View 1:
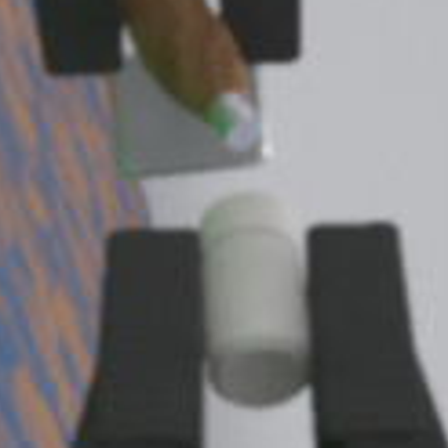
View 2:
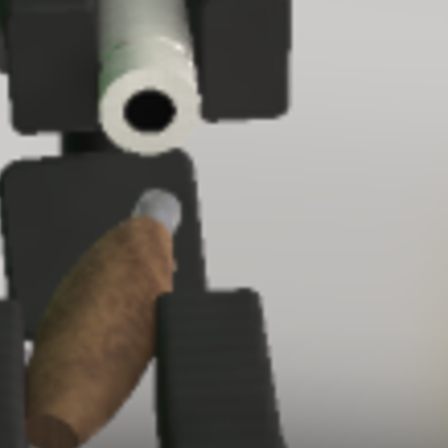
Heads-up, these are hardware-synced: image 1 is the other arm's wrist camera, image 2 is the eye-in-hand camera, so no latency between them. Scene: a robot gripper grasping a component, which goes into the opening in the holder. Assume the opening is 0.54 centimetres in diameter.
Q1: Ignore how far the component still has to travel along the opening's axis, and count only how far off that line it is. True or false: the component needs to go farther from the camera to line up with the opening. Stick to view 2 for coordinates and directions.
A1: False
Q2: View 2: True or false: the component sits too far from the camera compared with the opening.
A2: True
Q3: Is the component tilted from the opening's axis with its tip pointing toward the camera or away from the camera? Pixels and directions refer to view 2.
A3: Toward
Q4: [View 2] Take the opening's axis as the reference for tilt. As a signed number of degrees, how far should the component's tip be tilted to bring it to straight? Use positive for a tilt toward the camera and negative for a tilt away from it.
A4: -2°
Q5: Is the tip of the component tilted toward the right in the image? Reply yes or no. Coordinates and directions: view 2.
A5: yes
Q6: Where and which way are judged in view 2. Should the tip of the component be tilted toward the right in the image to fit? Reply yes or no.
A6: no
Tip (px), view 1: (244, 134)
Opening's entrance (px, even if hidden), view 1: (247, 228)
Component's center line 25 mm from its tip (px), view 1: (166, 20)
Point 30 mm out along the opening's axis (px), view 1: (232, 78)
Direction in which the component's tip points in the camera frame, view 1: [0.40, 0.62, -0.67]
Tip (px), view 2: (160, 207)
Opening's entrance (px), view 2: (149, 111)
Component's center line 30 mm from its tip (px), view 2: (68, 398)
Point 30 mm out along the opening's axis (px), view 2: (164, 276)
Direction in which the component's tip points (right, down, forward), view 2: [0.29, -0.62, 0.72]
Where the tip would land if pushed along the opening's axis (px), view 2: (155, 145)
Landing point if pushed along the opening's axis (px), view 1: (250, 197)
